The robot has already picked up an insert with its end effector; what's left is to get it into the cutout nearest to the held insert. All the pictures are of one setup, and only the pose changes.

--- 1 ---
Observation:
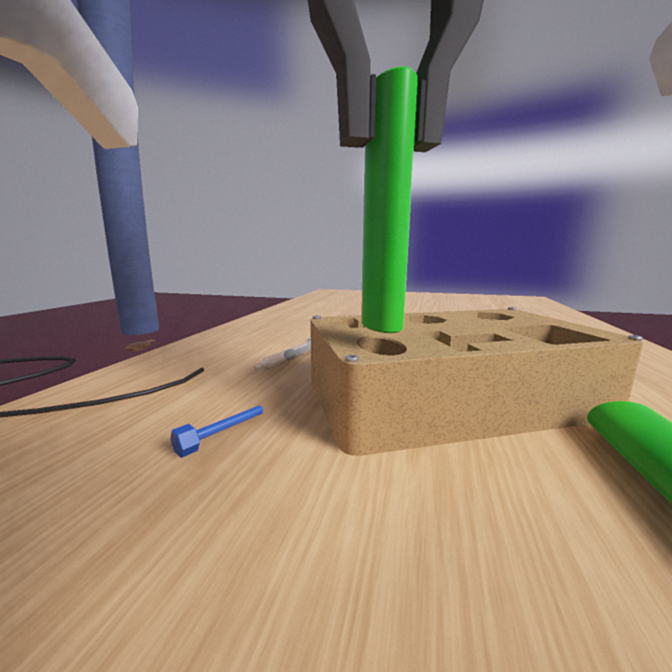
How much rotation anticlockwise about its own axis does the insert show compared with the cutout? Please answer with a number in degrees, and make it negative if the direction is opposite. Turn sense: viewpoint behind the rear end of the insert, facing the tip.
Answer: 0
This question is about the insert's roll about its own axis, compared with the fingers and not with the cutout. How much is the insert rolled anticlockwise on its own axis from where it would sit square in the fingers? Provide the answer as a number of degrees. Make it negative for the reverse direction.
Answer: 0
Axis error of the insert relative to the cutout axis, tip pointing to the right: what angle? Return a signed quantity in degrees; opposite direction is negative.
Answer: 0
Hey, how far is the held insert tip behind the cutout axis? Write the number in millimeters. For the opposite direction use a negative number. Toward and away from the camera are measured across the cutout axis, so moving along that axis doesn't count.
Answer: 0.0
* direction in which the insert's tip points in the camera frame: [0.00, 0.97, 0.26]

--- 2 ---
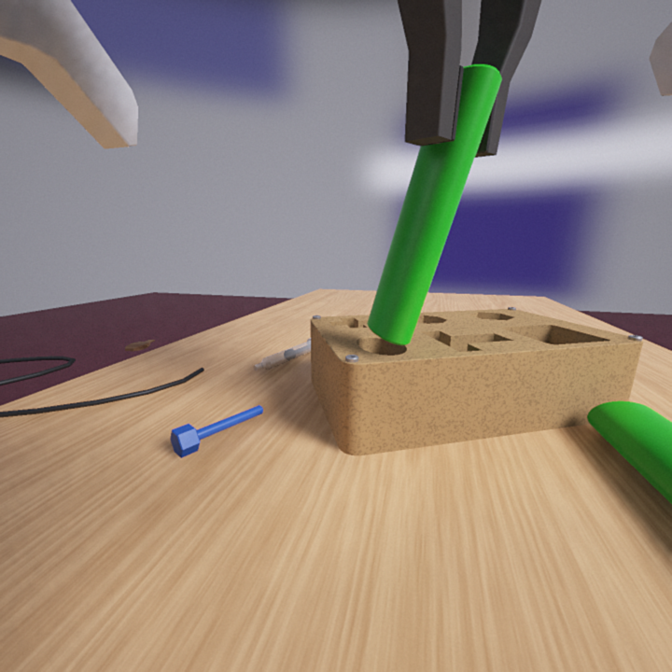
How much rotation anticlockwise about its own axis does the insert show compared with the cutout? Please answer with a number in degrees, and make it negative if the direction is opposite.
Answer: 0
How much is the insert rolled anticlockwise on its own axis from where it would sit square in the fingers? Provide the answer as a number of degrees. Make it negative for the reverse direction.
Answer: -31
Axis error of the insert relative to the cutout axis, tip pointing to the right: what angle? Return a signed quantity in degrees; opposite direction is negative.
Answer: -15
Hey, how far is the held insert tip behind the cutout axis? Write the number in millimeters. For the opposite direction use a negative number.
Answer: -9.8
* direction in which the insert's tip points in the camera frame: [-0.25, 0.92, 0.29]

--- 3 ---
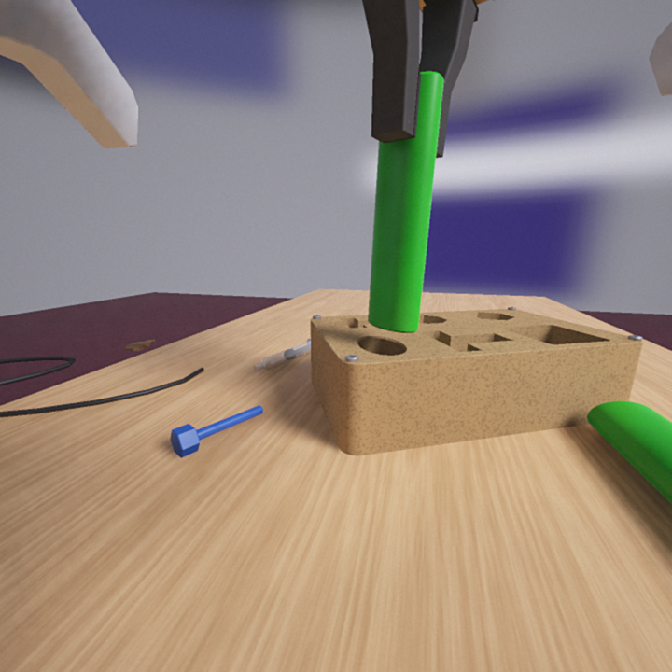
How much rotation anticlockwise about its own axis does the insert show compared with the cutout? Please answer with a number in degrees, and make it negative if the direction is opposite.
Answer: 19
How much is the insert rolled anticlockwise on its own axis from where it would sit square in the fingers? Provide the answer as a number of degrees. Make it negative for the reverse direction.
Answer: -22
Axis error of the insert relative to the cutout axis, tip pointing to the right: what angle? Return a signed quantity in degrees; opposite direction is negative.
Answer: -2
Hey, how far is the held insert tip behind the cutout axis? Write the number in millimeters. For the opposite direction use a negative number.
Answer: 2.1
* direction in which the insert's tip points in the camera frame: [-0.04, 0.97, 0.26]

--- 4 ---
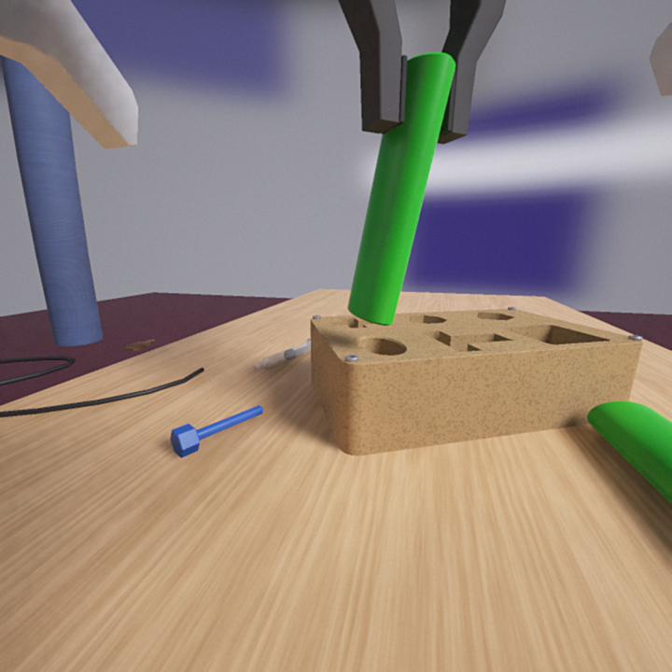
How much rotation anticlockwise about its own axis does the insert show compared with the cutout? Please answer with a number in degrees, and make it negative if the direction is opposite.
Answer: 11
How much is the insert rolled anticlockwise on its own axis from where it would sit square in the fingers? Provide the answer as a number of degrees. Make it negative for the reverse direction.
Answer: 0
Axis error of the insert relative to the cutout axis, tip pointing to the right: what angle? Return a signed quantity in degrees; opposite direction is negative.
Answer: -11
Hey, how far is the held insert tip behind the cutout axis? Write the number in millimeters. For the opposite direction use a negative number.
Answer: -3.1
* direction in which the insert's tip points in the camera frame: [-0.18, 0.94, 0.27]

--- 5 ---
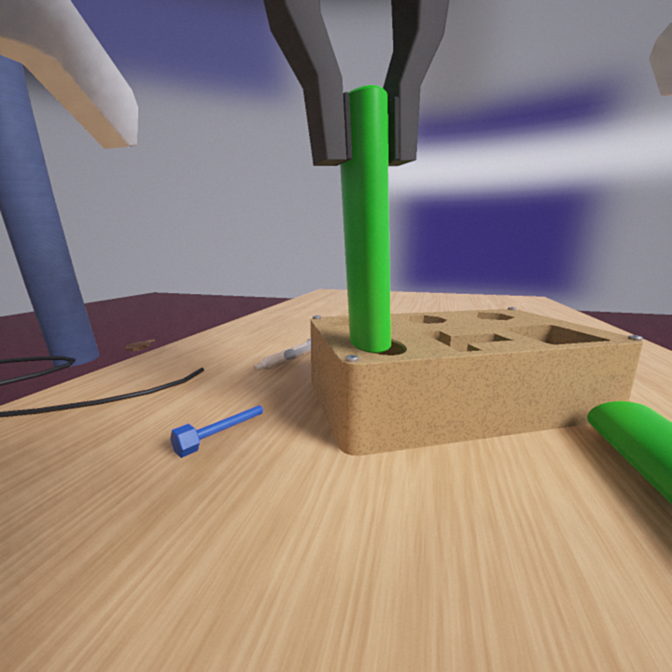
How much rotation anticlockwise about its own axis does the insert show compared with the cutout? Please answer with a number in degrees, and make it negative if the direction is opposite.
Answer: -1
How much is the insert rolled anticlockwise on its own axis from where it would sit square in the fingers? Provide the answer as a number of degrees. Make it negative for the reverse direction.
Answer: -13
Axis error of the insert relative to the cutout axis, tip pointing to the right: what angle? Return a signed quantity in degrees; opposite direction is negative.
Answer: 3
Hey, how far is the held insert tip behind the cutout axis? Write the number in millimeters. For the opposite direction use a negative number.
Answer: -2.5
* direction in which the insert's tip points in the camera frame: [0.07, 0.95, 0.31]

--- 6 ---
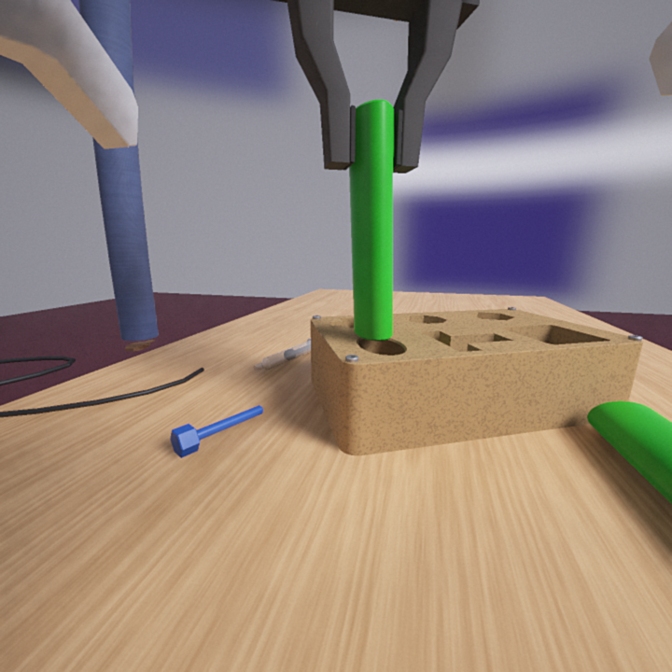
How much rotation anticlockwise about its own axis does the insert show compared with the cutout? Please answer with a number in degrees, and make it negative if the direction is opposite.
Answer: 0
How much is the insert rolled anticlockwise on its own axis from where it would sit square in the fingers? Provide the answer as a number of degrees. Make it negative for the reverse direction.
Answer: 0
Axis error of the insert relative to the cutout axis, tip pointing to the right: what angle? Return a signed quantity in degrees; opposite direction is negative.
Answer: 3
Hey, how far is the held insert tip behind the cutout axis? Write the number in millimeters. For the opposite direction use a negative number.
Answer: 11.6
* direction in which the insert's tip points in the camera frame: [0.04, 0.96, 0.26]

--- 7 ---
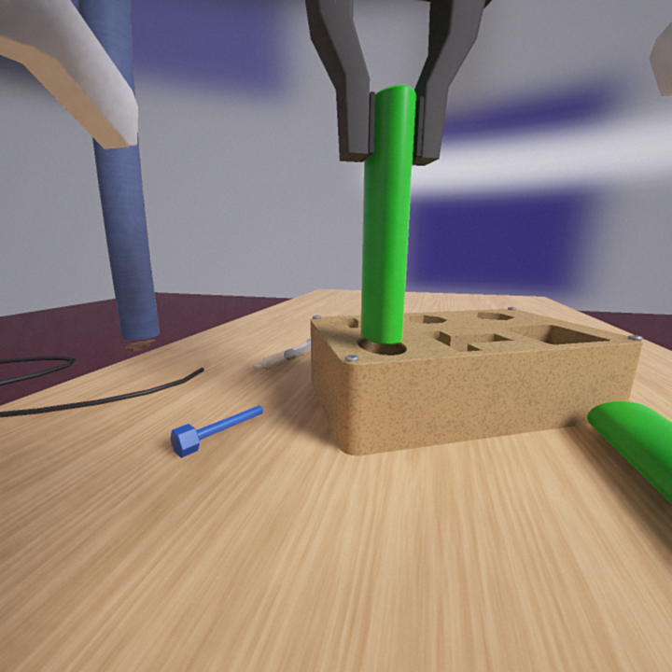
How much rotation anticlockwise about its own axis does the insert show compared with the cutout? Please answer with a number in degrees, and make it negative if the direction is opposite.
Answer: 0
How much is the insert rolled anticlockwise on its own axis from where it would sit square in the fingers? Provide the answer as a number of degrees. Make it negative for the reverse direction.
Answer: 0
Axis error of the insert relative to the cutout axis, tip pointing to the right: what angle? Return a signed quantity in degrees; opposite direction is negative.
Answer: 0
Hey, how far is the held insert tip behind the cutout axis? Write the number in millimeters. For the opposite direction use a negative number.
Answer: 0.6
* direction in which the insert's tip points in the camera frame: [0.00, 0.97, 0.26]

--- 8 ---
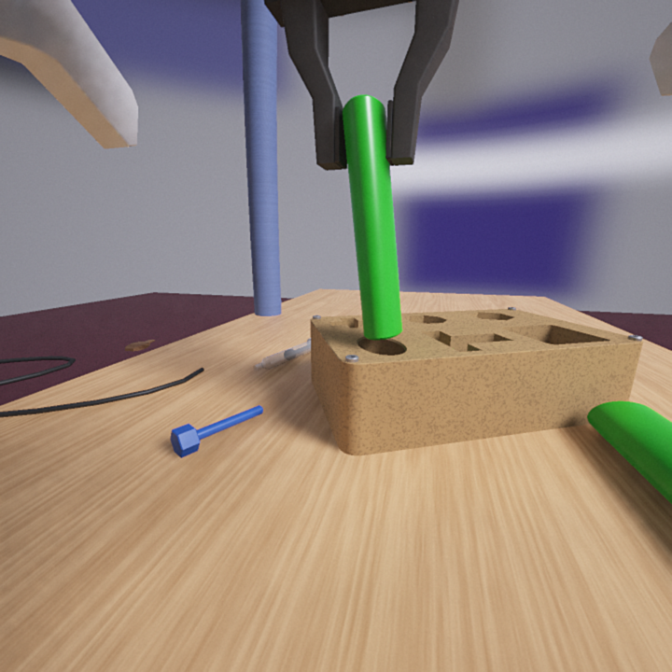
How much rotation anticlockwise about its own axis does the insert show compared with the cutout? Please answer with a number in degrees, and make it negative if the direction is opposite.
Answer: -30
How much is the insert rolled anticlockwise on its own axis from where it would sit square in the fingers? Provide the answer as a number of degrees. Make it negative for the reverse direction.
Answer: 0
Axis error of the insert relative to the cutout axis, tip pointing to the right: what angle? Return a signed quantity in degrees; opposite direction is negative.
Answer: 7
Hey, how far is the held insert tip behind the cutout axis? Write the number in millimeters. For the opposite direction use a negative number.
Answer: 2.1
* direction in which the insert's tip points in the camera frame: [0.11, 0.98, 0.16]
